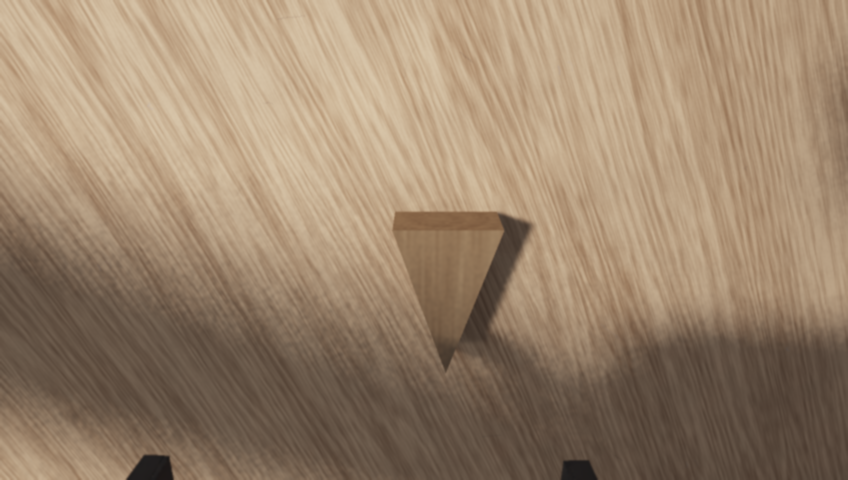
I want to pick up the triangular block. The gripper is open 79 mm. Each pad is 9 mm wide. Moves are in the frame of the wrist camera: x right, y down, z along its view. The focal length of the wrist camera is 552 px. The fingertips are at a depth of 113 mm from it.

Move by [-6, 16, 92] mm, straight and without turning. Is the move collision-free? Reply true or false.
true

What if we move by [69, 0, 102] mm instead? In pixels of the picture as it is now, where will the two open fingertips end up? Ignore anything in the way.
[470, 362] and [673, 365]

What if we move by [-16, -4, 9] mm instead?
[121, 438] and [479, 443]

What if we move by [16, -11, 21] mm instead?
[280, 392] and [605, 396]
